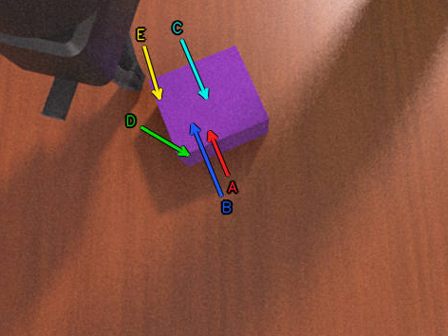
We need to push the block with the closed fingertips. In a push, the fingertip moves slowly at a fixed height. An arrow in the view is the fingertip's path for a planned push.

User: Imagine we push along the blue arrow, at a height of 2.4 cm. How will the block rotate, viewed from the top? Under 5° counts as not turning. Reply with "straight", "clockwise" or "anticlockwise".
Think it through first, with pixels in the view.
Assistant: The push goes from (221, 195) to (192, 125).
In the view, it goes mostly up.
The center of mass is at (211, 108).
The push's line passes left of the center of mass.
Pushing up, left of the center of mass, turns it clockwise.
Answer: clockwise
